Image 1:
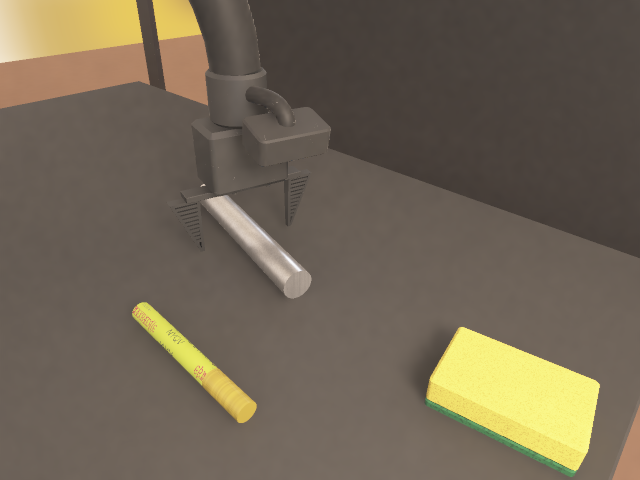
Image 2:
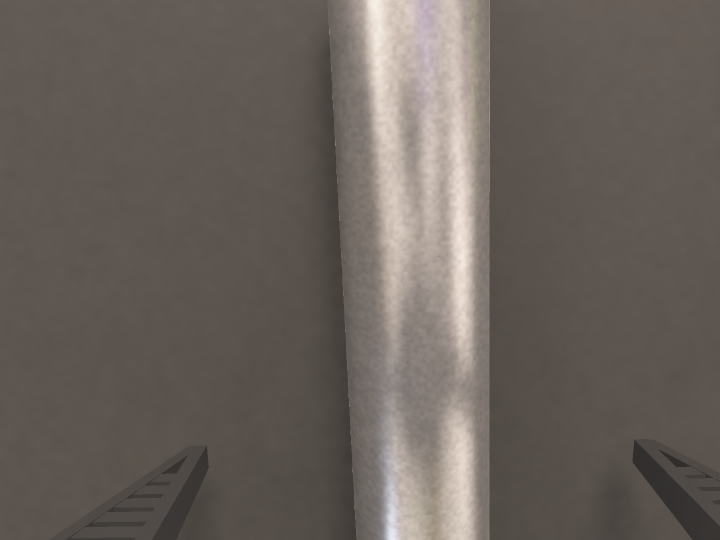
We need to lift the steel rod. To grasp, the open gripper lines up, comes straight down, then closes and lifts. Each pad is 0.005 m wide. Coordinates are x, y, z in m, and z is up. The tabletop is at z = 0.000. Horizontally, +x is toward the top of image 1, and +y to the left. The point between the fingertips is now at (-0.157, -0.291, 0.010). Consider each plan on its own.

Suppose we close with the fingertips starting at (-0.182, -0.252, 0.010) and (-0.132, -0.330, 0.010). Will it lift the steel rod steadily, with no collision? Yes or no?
Yes

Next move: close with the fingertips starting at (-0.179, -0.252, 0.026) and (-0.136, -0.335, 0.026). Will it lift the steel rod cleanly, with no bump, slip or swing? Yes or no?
No

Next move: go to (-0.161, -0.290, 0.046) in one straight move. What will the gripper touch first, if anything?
Nothing

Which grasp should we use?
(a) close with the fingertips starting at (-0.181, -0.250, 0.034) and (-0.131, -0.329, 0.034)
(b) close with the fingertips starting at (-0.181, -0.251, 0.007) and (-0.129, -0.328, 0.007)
(b)

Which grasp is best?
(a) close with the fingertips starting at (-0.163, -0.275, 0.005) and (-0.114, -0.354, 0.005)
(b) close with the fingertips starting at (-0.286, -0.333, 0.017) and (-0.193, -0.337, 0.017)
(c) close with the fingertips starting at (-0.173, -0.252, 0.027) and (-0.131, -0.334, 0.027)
(a)

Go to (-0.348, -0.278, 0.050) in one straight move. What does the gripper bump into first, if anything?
The steel rod

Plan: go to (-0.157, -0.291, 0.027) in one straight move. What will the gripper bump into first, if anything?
Nothing
